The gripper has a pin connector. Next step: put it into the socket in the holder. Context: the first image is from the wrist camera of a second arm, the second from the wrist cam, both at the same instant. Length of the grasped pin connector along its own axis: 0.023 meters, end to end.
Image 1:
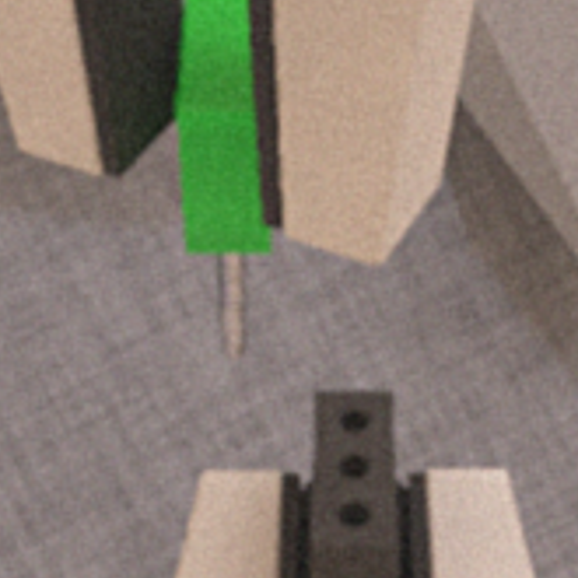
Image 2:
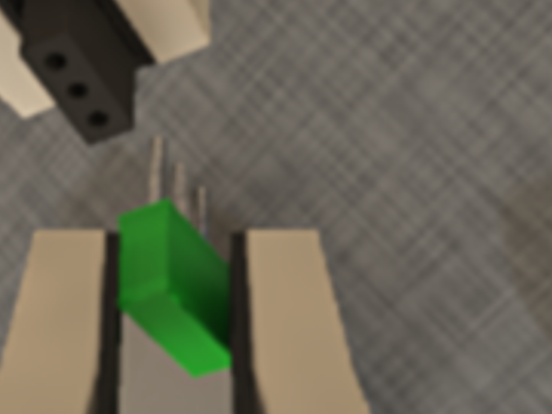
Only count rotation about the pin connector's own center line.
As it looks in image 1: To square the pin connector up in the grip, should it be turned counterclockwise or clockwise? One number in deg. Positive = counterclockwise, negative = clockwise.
-29.4
